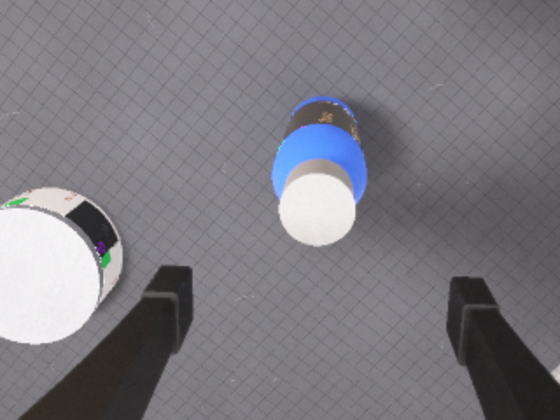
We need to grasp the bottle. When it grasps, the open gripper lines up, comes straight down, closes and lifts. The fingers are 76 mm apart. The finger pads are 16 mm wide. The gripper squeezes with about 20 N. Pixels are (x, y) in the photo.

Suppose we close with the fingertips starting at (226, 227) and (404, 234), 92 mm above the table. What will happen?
A finger catches its edge, and pushes it aside.
